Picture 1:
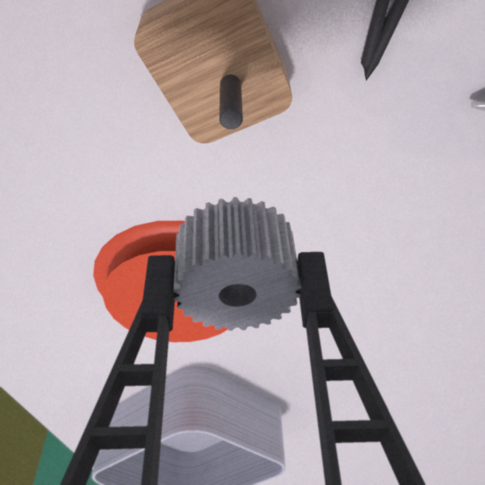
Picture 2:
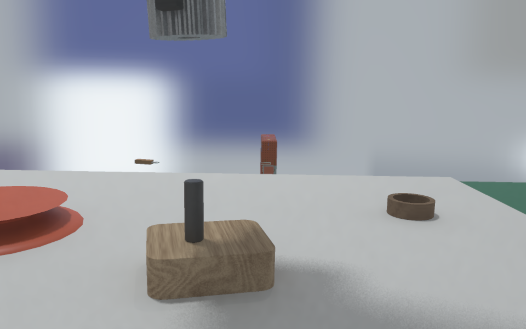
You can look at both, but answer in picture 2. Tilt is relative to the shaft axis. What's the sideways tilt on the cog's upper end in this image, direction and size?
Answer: Left, 3°
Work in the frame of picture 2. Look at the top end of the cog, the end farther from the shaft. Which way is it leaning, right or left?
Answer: Left
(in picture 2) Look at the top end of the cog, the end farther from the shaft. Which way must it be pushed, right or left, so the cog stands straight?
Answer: Right
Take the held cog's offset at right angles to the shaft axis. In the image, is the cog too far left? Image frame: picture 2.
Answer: Yes
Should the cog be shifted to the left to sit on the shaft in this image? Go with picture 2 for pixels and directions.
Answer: No
